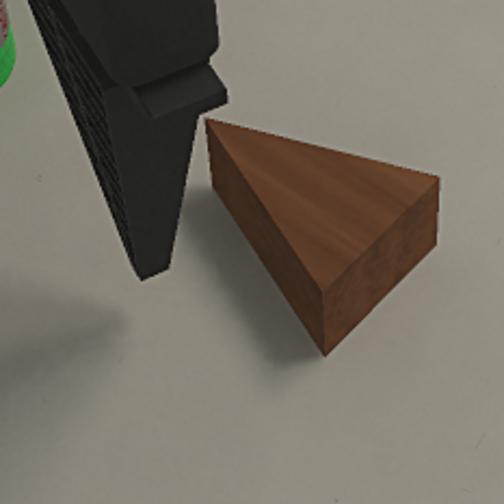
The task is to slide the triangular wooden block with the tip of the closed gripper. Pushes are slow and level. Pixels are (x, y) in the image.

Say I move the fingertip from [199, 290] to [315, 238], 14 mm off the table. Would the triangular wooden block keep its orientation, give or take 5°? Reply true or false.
true

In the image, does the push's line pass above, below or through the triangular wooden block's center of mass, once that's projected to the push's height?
Through it

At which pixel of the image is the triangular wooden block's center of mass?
[322, 227]

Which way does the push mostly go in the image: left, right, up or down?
right
